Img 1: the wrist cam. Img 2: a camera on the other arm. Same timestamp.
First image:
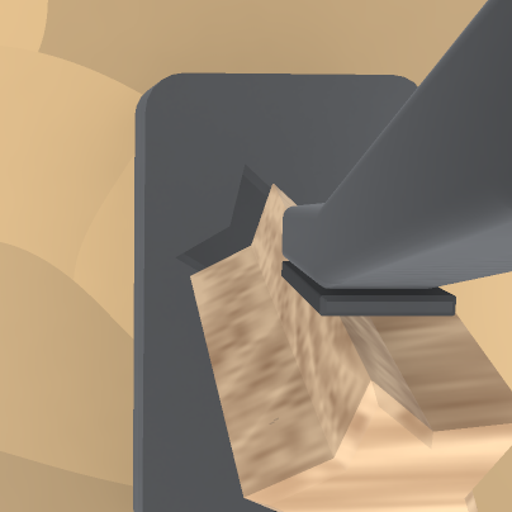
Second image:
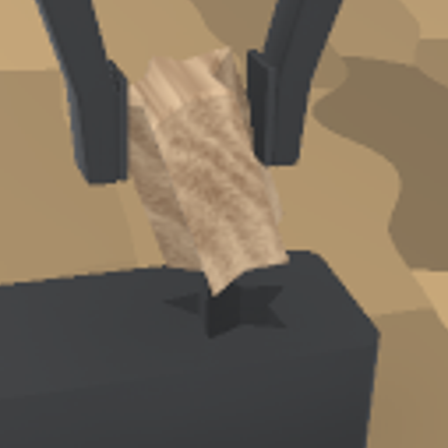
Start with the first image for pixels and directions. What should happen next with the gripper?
Tilt the held star-shaped piece's rear end 21 degrees toward the top of the picture, pivoting on its tip. Then guide it straight in.
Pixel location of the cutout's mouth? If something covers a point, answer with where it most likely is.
(271, 257)
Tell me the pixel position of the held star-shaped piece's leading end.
(292, 270)
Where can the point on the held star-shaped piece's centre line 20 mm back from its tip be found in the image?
(327, 348)
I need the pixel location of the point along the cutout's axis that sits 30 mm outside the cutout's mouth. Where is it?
(320, 291)
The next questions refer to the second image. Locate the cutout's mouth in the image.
(230, 304)
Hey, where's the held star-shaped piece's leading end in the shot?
(234, 254)
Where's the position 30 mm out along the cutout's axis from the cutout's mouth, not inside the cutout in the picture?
(238, 187)
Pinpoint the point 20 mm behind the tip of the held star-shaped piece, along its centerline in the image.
(208, 183)
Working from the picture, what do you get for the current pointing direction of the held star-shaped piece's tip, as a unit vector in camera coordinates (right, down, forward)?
[0.26, 0.74, 0.61]
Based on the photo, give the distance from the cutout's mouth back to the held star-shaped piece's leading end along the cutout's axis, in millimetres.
13.3 mm
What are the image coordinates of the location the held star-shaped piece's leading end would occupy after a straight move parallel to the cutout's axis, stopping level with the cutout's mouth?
(230, 305)
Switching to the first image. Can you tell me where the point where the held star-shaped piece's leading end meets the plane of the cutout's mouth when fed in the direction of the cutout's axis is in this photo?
(273, 257)
